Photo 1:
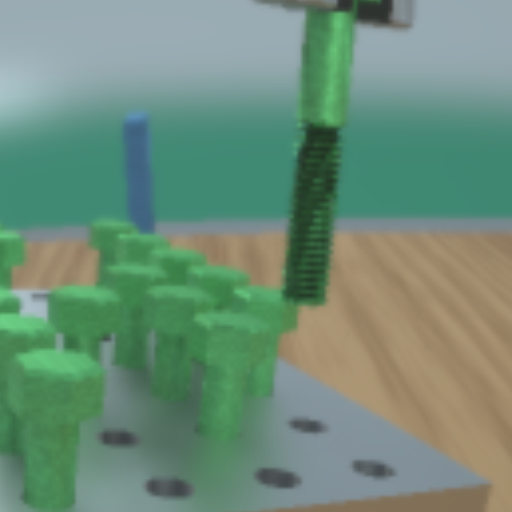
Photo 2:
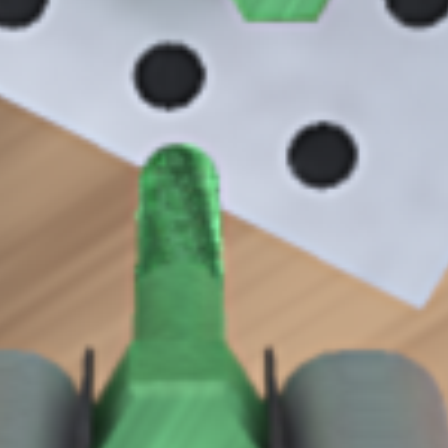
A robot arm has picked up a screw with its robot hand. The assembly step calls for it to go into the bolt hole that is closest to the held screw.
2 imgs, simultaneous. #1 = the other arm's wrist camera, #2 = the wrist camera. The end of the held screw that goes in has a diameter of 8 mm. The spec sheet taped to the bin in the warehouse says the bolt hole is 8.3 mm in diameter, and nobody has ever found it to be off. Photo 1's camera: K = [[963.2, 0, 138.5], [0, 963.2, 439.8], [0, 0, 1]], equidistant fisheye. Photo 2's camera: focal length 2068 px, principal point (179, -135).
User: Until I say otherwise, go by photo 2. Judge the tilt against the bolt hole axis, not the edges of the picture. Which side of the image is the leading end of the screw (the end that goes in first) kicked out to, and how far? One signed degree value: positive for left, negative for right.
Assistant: -2°

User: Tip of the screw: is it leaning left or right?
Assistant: Right.
